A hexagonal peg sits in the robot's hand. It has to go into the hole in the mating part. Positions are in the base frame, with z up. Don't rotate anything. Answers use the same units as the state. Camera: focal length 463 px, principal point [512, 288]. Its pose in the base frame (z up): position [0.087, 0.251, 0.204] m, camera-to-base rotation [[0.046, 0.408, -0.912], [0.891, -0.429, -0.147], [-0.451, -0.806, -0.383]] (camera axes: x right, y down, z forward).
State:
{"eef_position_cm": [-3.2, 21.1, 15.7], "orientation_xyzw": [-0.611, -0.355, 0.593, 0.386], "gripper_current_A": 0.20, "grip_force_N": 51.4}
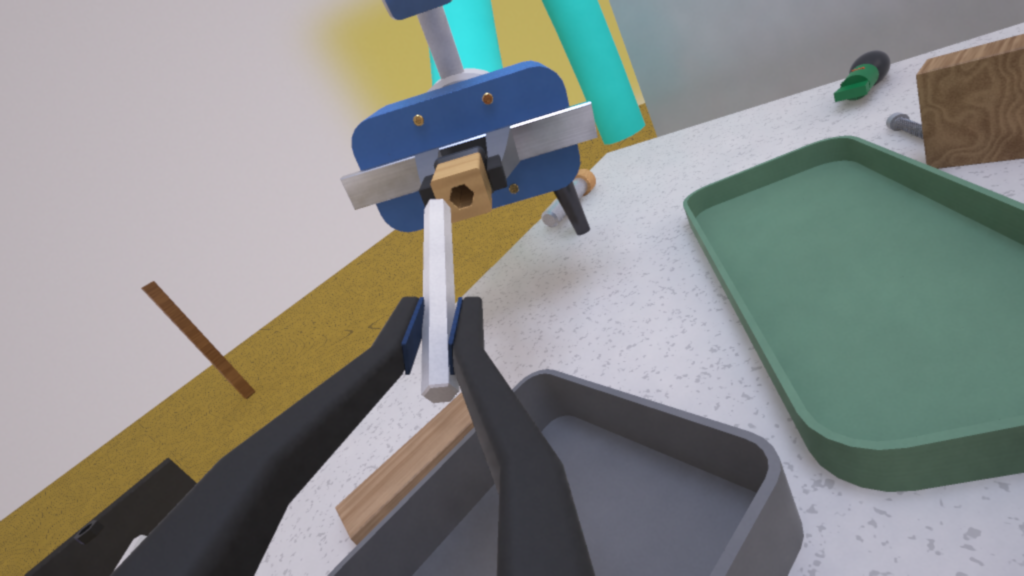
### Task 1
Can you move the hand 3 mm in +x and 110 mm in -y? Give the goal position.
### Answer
[-2.9, 10.1, 15.7]

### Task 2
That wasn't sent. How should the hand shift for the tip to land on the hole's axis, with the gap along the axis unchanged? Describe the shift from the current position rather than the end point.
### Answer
[0.0, 0.9, -0.2]
